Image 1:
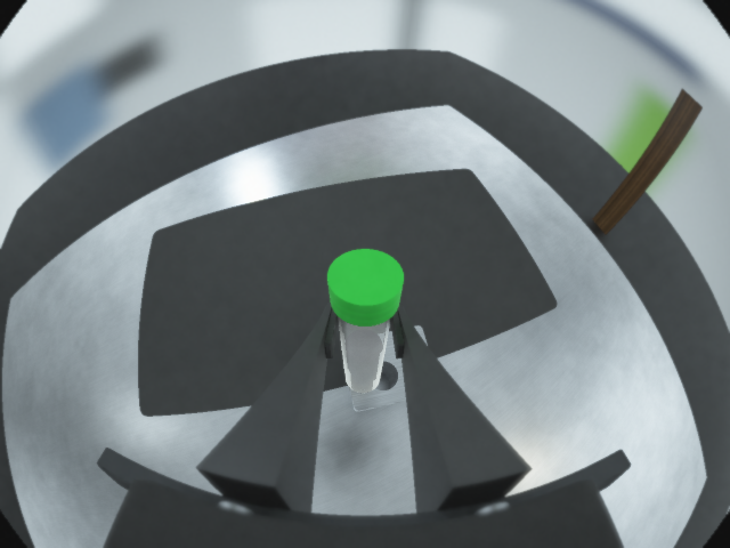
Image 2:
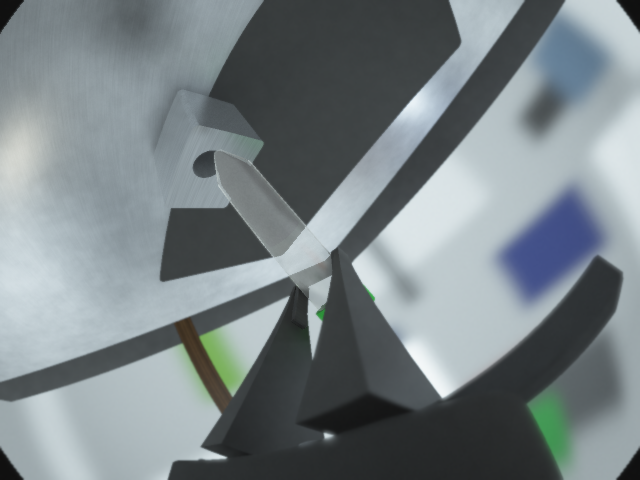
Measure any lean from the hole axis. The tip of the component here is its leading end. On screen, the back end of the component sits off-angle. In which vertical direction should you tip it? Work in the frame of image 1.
Down

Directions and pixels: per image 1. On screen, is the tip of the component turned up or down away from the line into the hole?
down

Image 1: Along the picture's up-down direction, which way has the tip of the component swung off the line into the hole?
Downward

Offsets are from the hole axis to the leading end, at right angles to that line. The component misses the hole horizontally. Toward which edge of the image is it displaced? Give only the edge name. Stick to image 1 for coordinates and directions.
left

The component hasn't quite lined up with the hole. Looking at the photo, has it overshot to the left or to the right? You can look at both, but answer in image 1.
It has overshot to the left.

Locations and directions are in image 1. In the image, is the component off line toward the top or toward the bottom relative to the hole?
Toward the bottom
